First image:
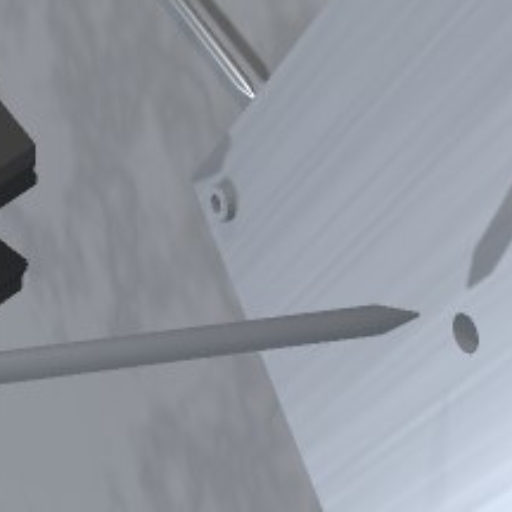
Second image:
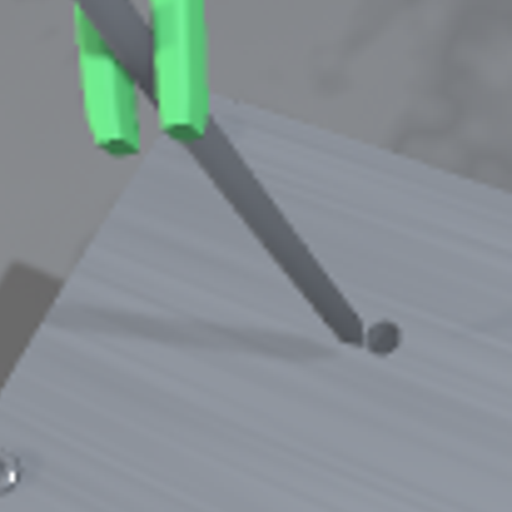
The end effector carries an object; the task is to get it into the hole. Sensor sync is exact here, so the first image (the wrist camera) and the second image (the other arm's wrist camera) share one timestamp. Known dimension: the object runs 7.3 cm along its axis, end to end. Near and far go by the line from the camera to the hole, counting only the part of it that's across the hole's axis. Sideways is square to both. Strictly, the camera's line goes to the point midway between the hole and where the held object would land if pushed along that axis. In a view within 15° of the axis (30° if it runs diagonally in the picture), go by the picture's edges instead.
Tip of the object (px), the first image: (418, 314)
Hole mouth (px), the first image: (465, 333)
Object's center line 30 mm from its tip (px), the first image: (96, 355)
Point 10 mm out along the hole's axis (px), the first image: (367, 355)
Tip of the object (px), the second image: (361, 344)
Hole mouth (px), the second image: (382, 338)
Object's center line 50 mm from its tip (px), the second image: (142, 56)
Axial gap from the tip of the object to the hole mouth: 4 mm
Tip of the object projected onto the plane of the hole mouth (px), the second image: (371, 361)
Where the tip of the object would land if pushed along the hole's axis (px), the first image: (452, 307)
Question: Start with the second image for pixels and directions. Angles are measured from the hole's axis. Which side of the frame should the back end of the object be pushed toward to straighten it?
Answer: Right
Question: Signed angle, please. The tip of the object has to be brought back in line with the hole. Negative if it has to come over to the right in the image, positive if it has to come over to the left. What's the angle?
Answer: 3°
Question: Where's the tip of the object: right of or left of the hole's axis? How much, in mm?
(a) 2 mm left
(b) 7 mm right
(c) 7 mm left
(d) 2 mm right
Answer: a
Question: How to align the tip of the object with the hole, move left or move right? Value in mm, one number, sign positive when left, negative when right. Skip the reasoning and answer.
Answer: -2
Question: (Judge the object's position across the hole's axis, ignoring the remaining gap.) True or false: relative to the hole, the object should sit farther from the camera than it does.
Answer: True
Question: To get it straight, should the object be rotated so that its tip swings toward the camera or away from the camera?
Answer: Toward the camera
